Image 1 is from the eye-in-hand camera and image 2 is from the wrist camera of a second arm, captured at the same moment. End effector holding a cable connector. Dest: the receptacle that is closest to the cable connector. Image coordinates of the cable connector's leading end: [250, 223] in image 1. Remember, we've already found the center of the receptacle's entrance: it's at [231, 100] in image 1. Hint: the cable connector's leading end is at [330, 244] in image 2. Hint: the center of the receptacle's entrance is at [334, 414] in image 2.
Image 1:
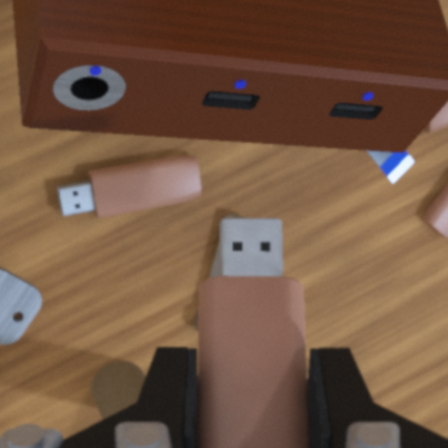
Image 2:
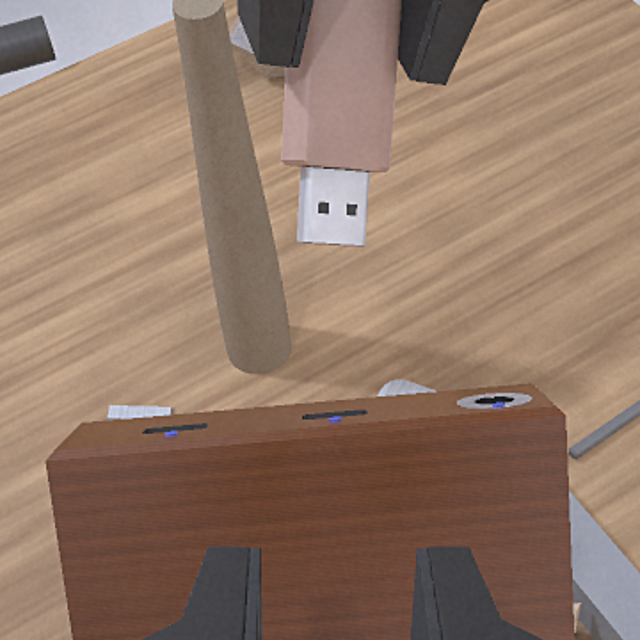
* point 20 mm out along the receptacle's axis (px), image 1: [248, 191]
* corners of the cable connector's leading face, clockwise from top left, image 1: [220, 217], [282, 217], [280, 230], [220, 229]
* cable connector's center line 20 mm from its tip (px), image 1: [251, 331]
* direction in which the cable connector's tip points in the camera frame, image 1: [-0.01, -0.91, 0.41]
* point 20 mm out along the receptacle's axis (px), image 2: [323, 294]
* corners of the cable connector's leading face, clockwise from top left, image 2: [294, 242], [357, 246], [366, 247], [303, 243]
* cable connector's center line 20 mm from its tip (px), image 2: [338, 114]
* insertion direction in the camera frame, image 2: [0.09, 0.97, 0.25]
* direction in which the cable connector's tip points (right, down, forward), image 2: [-0.06, 0.98, 0.21]
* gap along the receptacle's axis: 27.9 mm
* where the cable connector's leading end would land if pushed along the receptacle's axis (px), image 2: [345, 416]
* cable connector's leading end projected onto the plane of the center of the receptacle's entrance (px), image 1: [226, 92]
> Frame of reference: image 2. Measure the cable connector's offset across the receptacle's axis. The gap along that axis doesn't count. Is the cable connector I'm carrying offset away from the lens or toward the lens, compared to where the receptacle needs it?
It's offset toward the lens.
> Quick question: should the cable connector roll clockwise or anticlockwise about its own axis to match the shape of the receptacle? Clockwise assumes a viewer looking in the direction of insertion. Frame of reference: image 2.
clockwise
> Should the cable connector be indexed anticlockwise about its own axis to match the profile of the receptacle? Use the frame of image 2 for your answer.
no
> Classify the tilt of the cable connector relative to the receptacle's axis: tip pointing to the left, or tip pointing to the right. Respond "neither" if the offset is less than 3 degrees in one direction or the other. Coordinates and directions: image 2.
left
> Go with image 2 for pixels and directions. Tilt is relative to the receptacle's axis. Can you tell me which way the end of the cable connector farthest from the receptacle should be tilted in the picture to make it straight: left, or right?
Left
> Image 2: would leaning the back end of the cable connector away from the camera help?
no
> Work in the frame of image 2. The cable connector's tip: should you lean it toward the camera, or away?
away
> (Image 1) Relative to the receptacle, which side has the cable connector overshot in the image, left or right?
Left
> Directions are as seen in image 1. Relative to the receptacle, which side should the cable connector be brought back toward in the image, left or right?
Right
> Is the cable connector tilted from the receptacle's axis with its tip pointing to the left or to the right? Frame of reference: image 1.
right
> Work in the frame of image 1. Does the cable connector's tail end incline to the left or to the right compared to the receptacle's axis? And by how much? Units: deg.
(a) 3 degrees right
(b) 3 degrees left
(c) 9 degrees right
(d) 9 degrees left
d
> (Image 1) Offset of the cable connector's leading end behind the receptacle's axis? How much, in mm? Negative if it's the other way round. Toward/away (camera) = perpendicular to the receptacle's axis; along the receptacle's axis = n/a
-2.9
